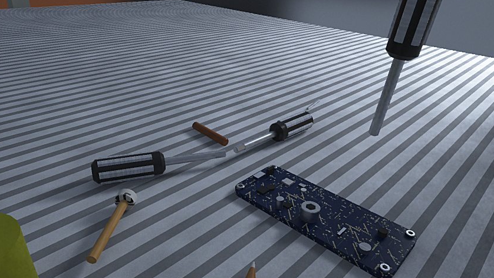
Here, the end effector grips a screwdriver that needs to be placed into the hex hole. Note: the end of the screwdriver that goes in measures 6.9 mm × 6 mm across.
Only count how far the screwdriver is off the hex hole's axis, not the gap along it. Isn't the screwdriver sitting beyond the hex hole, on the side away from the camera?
Yes
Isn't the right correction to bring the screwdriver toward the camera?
Yes
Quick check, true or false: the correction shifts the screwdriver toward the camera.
True
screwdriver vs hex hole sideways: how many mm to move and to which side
31 mm, left
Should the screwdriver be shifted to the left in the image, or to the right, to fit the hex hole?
It should be shifted to the left.
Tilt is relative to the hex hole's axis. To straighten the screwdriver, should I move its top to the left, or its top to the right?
Top to the left
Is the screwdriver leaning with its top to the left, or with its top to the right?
Top to the right
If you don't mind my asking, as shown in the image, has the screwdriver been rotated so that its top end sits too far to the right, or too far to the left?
Its top end sits 5° too far to the right.
